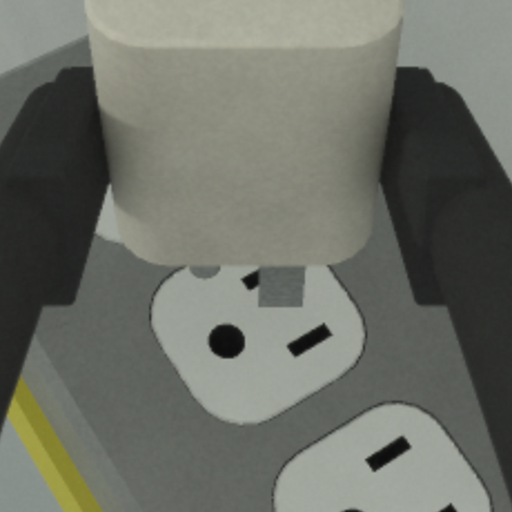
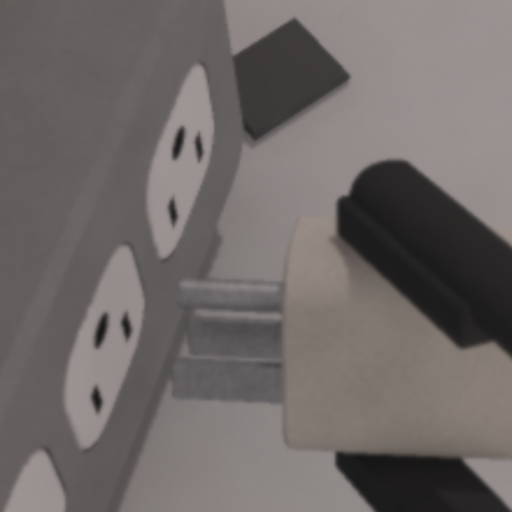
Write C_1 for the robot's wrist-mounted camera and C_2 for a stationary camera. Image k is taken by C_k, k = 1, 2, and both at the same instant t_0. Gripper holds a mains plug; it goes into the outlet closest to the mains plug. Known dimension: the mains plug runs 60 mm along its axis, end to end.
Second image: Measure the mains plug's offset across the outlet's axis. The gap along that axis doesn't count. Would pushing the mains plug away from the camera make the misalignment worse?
Yes
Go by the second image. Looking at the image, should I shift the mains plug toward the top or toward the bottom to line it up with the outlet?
Shift it toward the bottom of the image.
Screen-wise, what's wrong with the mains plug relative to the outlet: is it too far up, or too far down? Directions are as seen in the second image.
It's too far up on the screen.
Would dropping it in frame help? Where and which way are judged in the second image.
Yes
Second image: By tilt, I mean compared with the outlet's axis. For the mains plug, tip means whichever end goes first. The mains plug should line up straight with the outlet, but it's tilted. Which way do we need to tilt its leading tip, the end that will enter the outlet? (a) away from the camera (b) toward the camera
a
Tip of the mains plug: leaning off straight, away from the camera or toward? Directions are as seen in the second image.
Toward
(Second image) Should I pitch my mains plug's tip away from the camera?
Yes.
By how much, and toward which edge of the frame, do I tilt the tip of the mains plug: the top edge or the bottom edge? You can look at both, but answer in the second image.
10.9° toward the top edge
